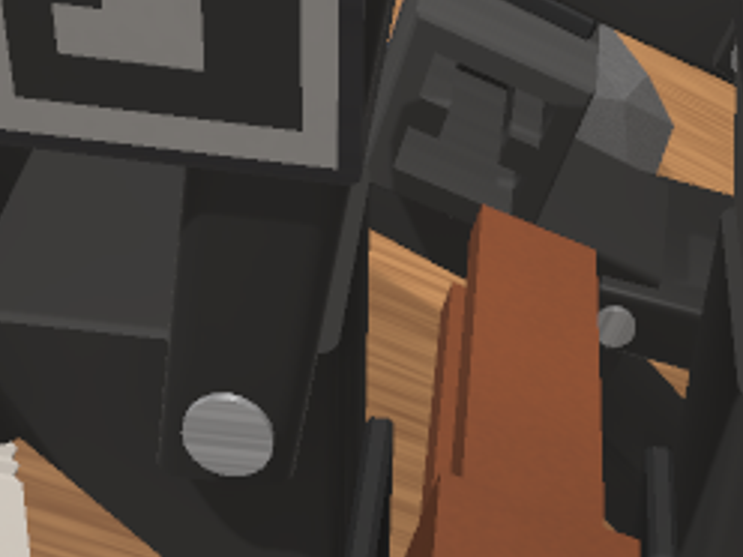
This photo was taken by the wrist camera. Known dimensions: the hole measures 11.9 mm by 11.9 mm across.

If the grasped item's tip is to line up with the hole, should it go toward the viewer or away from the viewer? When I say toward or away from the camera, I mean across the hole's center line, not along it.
Toward
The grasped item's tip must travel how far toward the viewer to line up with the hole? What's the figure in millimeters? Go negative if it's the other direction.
+2
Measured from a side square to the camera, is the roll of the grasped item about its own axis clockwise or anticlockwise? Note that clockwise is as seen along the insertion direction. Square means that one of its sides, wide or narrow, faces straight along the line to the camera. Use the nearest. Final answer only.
Clockwise
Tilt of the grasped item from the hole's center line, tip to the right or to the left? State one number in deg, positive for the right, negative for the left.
-2
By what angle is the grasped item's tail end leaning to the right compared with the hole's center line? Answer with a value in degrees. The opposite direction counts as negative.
+2
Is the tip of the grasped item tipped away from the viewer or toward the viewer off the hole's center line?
Away
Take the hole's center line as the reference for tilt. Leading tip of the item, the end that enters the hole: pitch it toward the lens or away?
Toward the lens
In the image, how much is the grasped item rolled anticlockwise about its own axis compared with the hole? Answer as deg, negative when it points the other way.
0
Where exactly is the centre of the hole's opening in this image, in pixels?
(473, 137)
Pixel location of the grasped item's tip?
(517, 276)
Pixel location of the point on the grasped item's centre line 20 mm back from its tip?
(512, 399)
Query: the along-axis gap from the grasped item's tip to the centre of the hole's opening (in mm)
19
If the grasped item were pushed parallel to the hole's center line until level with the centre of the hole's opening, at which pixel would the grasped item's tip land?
(528, 163)
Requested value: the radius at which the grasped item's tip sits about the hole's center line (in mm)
6
